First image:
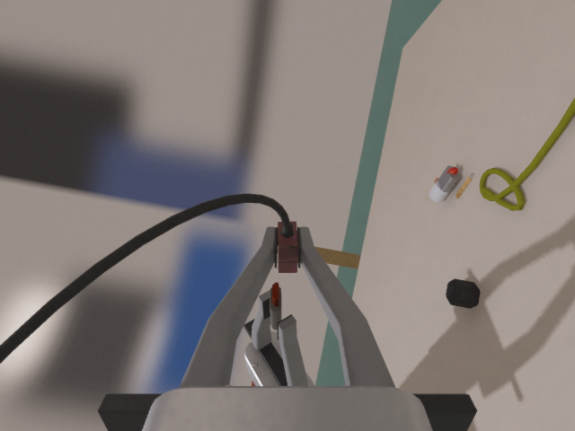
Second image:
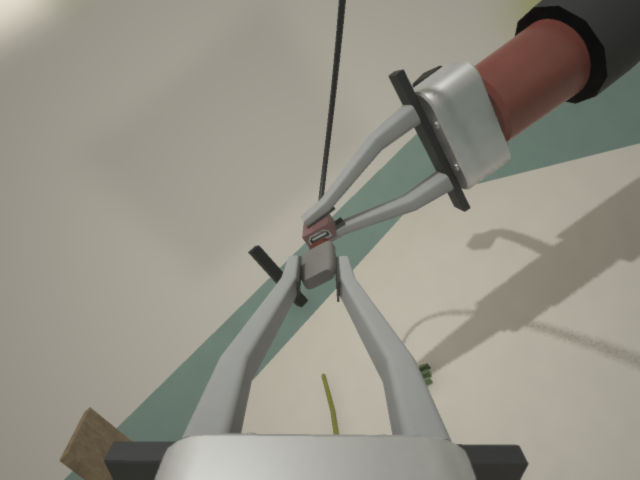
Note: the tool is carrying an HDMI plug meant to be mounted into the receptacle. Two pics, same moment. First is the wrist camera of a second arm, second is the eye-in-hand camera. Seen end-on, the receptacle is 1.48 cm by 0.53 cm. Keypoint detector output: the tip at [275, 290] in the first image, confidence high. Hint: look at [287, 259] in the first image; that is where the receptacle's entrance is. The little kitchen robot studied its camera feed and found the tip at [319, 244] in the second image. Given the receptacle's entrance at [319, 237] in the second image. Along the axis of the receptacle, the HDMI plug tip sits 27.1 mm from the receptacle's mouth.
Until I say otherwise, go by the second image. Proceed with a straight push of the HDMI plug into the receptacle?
Not yet. Shift the HDMI plug 9 mm farther from the camera. Then push it straight in.
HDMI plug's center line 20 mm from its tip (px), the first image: [276, 306]
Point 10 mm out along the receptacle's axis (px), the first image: [287, 269]
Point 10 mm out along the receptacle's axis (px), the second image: [319, 243]
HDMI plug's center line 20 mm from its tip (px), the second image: [318, 261]
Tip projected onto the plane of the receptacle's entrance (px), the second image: [319, 225]
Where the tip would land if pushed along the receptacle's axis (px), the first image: [274, 265]
